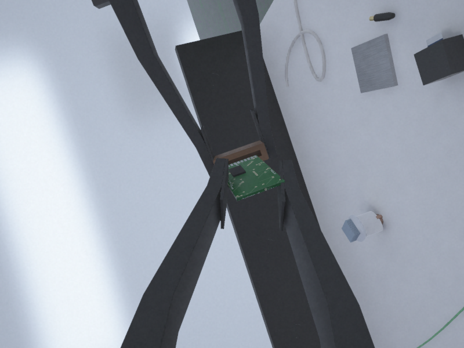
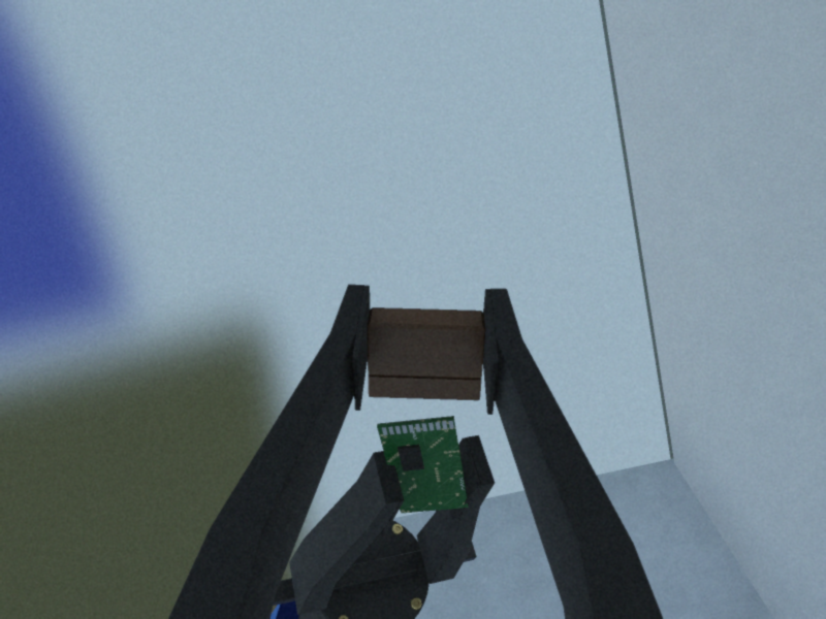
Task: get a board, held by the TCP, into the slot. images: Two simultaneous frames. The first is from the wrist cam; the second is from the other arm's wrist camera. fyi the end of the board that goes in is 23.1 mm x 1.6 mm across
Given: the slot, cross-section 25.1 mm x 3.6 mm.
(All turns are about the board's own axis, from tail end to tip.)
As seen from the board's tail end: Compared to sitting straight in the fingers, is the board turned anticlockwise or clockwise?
Anticlockwise
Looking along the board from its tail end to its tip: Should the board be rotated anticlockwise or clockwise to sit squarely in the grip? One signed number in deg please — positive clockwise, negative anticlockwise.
+17
